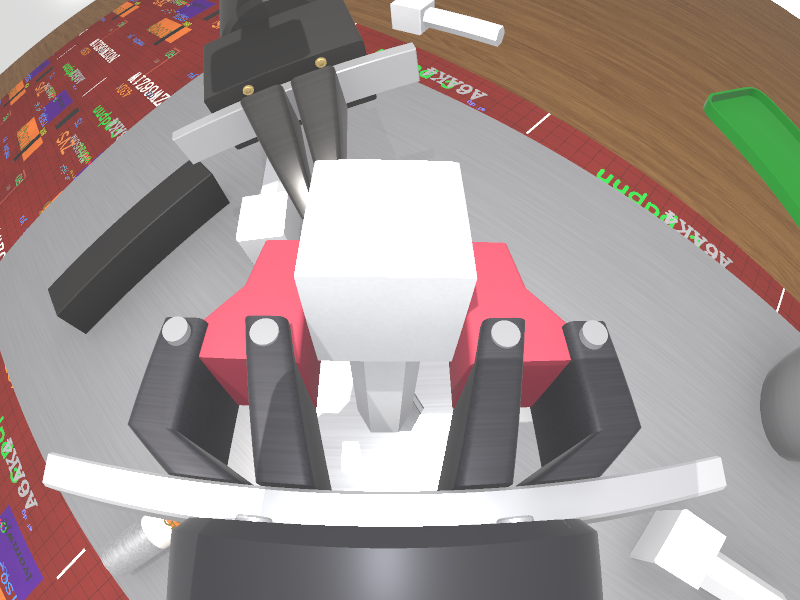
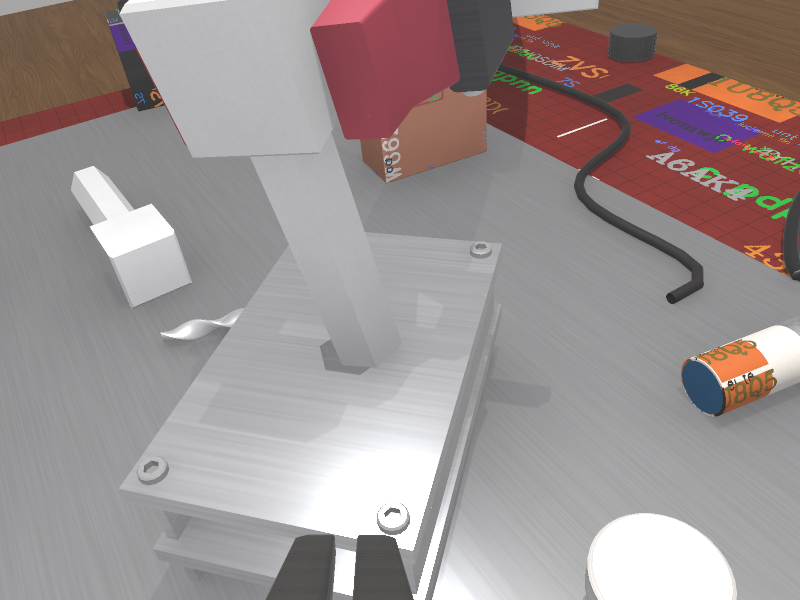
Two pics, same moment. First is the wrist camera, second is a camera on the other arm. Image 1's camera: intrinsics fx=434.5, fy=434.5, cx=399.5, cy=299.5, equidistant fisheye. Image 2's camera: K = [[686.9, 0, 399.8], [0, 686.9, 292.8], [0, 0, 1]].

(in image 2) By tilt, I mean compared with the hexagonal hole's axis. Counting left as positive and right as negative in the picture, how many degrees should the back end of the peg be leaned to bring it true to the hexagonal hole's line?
-8°
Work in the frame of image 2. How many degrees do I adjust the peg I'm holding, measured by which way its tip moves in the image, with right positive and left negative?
-8°
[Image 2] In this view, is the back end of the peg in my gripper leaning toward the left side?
Yes
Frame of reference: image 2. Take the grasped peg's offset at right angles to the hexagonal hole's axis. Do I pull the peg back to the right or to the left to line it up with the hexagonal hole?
left
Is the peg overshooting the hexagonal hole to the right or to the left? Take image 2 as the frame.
right
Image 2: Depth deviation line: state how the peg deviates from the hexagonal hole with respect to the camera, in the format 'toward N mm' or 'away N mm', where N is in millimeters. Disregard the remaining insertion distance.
toward 0.8 mm
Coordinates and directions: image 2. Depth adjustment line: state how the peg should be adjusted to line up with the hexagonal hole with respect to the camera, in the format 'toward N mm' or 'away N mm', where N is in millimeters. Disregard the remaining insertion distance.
away 0.8 mm
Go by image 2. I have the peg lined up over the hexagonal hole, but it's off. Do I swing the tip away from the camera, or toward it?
Toward the camera.
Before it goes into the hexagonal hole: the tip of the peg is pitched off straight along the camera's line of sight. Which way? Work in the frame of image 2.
Away from the lens
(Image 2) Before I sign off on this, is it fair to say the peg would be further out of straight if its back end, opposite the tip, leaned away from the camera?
No
